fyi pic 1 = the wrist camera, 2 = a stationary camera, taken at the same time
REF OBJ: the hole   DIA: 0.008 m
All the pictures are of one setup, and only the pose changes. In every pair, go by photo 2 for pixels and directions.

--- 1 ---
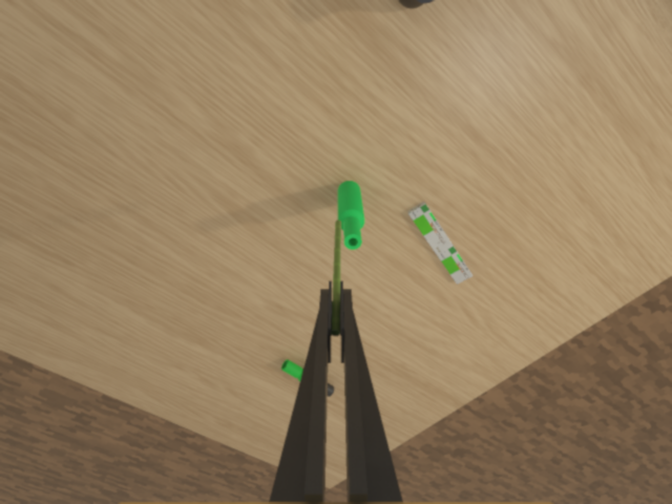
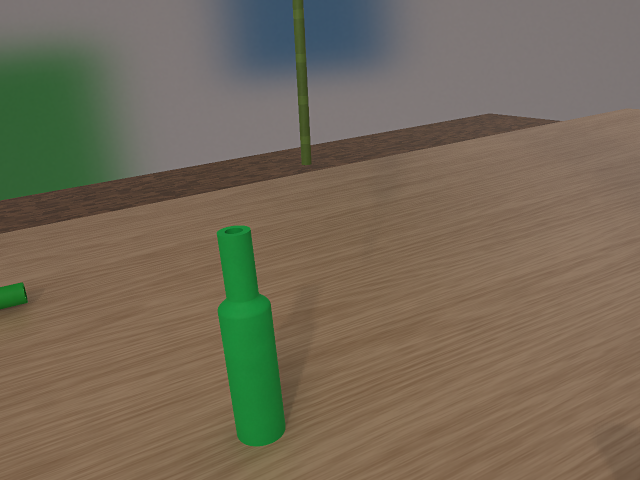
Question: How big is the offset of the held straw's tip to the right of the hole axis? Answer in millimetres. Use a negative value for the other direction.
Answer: 34
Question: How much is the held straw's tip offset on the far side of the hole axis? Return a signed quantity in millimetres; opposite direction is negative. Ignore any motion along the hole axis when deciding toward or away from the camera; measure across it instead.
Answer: -4
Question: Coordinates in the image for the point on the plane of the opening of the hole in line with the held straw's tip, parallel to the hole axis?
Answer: (312, 225)

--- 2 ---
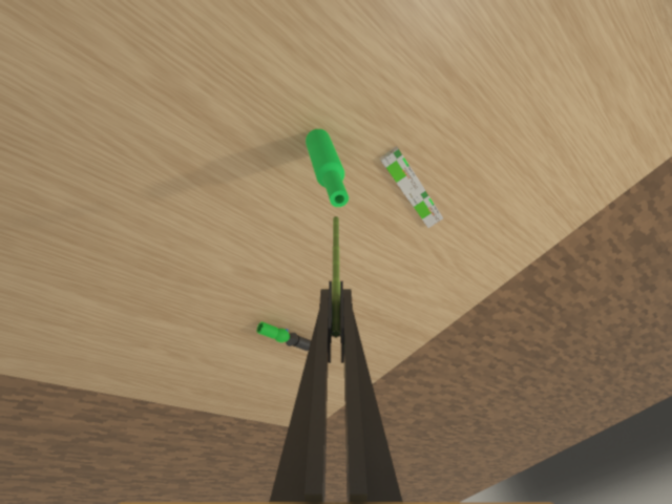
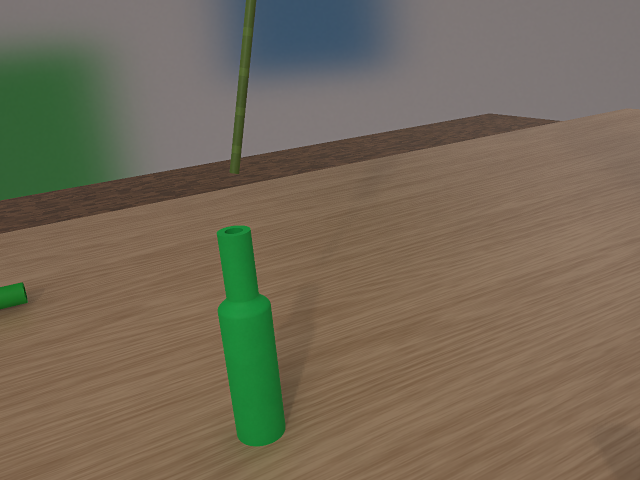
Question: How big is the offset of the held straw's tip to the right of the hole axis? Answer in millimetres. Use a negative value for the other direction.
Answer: 4
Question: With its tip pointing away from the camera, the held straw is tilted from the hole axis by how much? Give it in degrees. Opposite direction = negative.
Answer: -4.8
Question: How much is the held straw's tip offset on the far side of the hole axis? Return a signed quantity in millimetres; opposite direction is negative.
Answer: 6
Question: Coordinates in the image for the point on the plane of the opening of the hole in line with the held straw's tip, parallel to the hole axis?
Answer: (241, 225)

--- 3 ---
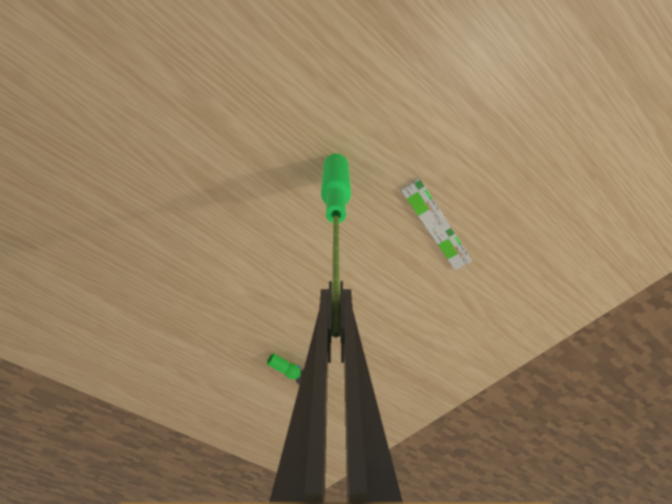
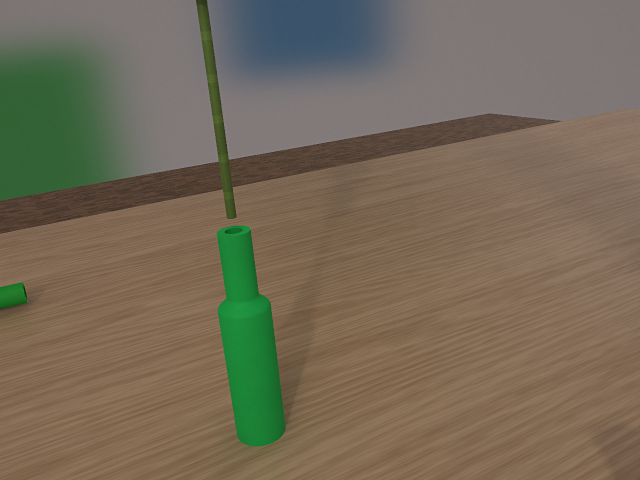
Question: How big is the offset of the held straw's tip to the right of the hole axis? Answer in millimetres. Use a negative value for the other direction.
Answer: 0
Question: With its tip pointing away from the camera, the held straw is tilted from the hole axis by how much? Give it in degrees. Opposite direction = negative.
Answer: 0.0
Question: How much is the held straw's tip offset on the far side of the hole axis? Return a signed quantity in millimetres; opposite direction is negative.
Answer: 0
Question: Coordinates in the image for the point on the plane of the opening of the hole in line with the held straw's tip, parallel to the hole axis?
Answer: (233, 230)

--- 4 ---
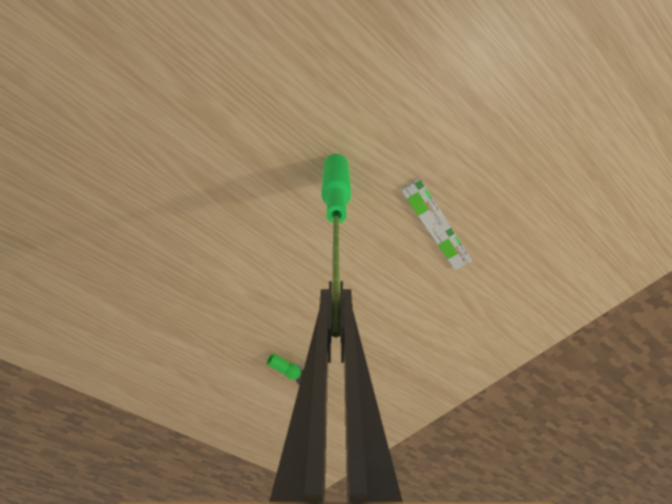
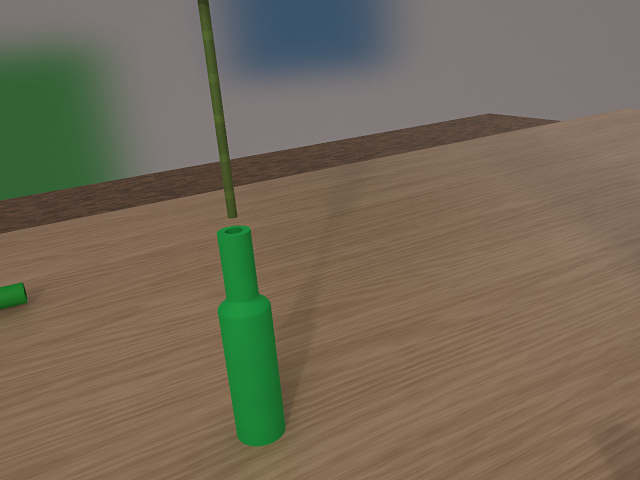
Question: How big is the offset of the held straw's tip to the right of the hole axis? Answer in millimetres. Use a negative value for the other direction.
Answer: 0
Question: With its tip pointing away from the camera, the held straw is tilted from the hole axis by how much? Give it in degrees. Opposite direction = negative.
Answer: -0.1
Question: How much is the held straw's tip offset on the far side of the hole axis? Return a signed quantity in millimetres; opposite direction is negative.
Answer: 0
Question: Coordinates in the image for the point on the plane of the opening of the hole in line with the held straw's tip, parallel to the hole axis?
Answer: (234, 230)
